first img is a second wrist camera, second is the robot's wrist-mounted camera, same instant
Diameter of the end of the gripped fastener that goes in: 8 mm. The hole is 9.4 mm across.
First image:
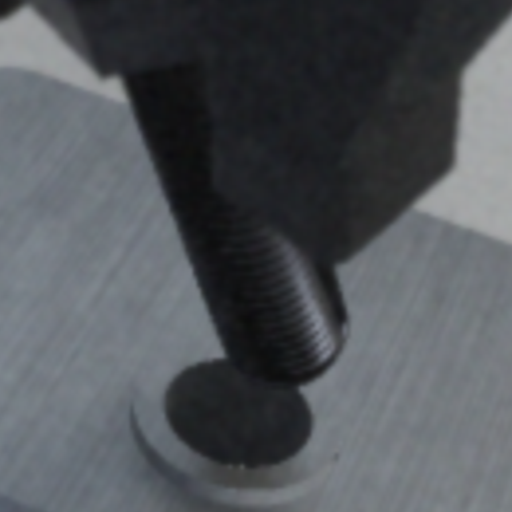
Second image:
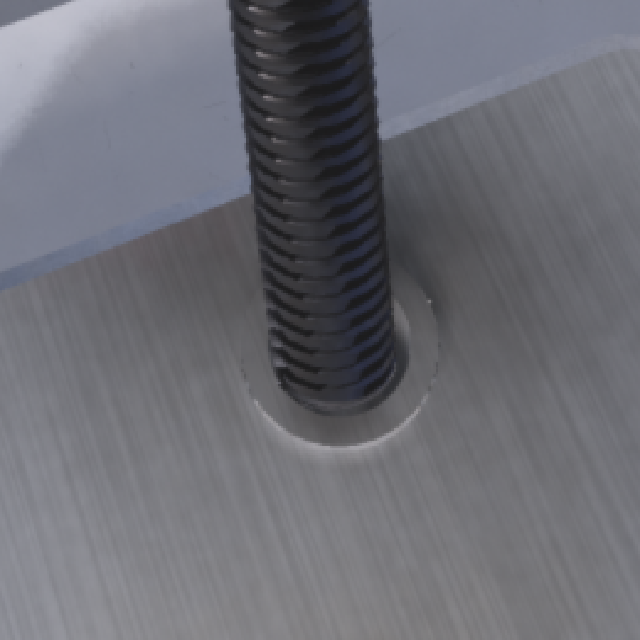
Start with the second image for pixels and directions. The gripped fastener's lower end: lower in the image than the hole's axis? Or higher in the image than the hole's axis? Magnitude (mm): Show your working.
Tip at [335, 365], hole at [339, 343]
Gap along the axis ≈ 5.4 mm
Pushed straight in, it lands at [336, 384]
Its miss has a component of 41.4 px toward the bottom of the picture
Scale that way ≈ 15.62 px/mm
Offset = 41.4 / 15.62 = 2.7 mm
=> 2.7 mm lower
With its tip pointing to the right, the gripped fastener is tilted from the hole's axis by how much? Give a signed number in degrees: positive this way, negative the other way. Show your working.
Tip at [335, 365]
20 mm back along its center line: [310, 112]
If it were straight, that would be at [332, 275]
The difference has a component of 24.3 px to the left
At about 17.99 px/mm, that's 24.3 / 17.99 = 1.4 mm
Its rear end leans asin(1.4 / 20) = 4° that way, so its tip points to the right
=> 4
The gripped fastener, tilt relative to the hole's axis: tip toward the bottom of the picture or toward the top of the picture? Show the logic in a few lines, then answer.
Tip at [335, 365]
20 mm back along its center line: [310, 112]
If it were straight, that would be at [332, 275]
The difference has a component of 178.4 px toward the top of the picture
At about 17.52 px/mm, that's 178.4 / 17.52 = 10.2 mm
Its rear end leans asin(10.2 / 20) = 31° that way, so its tip points toward the bottom of the picture
=> Down
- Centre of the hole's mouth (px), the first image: [238, 411]
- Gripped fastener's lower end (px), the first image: [285, 331]
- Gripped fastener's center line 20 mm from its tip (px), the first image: [238, 186]
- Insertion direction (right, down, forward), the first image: [-0.18, 0.83, 0.54]
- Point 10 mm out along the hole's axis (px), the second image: [338, 302]
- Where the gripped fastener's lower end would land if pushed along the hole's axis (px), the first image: [269, 395]
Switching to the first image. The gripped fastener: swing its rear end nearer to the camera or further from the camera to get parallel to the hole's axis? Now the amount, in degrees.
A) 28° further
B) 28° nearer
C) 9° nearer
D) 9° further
A
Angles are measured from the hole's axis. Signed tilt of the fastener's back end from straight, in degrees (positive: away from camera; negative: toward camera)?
-28°
